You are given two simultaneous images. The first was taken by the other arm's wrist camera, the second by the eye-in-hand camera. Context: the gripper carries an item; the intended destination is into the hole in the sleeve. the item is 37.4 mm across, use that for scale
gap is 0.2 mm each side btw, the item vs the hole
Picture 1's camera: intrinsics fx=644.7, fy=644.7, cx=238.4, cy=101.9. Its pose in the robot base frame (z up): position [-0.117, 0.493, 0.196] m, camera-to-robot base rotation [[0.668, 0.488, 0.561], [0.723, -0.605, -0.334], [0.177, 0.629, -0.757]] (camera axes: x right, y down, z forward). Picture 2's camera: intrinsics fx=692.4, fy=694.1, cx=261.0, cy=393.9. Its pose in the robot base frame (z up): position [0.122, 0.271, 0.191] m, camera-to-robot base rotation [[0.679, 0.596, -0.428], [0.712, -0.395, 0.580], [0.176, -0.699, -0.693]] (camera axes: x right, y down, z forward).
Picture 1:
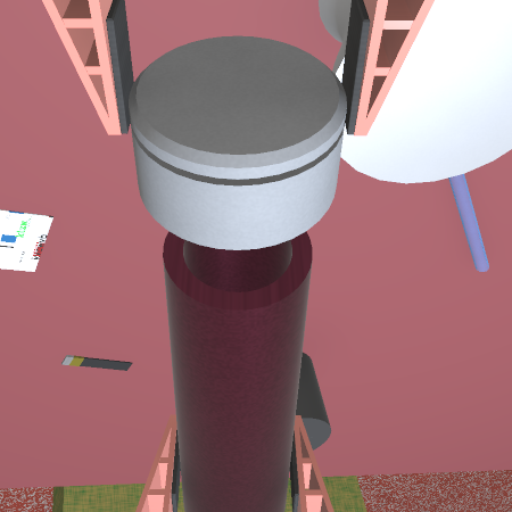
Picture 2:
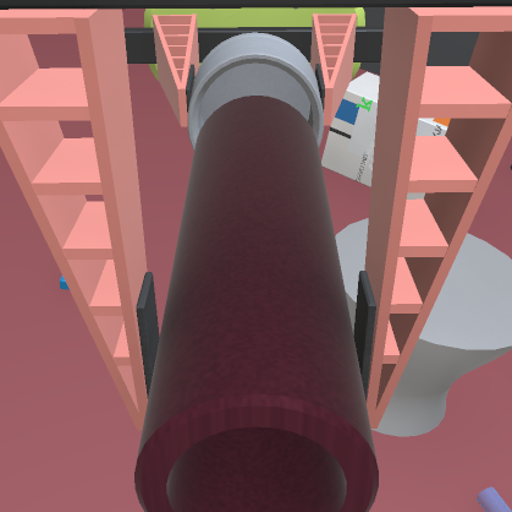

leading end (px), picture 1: [237, 248]
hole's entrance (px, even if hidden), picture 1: [237, 174]
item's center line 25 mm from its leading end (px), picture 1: [237, 311]
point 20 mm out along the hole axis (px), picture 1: [237, 234]
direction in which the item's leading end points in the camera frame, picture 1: [0.01, -0.82, -0.57]
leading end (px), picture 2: [256, 160]
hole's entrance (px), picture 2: [255, 126]
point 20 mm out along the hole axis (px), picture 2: [256, 151]
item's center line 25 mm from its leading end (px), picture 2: [256, 196]
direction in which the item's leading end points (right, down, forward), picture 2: [-0.01, -0.64, 0.77]
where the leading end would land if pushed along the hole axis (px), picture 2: [256, 128]
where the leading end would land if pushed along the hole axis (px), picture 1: [238, 173]

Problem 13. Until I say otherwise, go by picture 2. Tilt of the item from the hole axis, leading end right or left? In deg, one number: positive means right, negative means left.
0

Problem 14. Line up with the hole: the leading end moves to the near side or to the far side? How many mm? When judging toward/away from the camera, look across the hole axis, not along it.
0.4 mm to the near side

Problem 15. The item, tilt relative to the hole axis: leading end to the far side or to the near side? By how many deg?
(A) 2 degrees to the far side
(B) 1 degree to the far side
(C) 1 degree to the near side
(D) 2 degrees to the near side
A

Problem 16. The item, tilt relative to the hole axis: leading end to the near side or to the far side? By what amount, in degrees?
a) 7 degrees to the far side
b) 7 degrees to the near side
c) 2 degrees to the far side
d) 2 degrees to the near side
c

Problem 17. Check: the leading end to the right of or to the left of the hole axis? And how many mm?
0.2 mm right

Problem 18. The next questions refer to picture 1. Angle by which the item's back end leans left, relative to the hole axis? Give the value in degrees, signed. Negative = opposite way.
0
